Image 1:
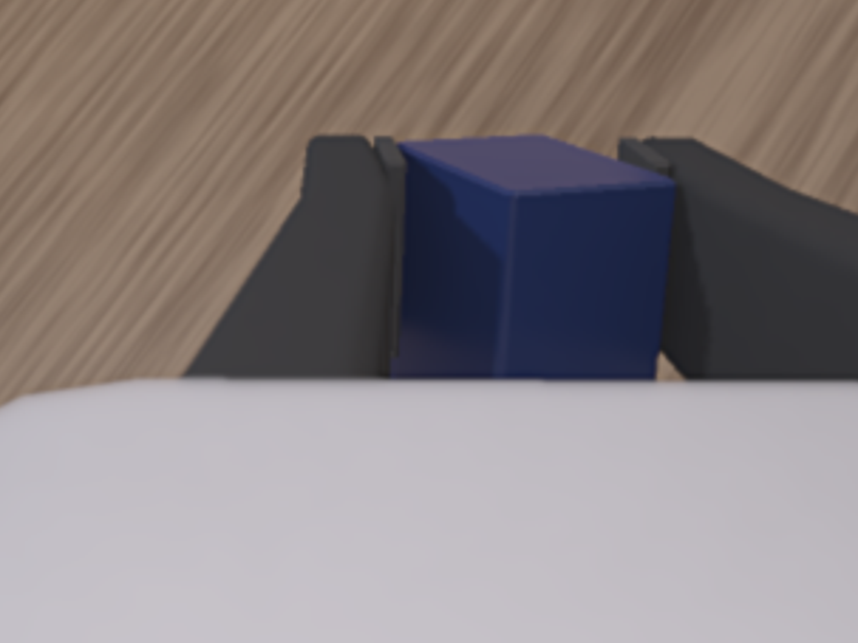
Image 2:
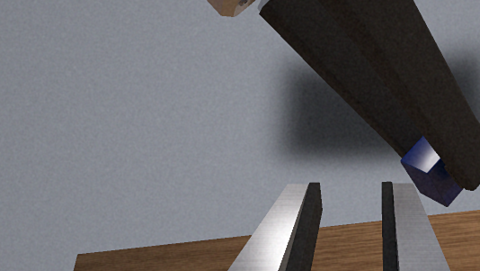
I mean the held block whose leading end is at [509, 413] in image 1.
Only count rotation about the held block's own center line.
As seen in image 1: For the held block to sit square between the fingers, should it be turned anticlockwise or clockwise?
clockwise
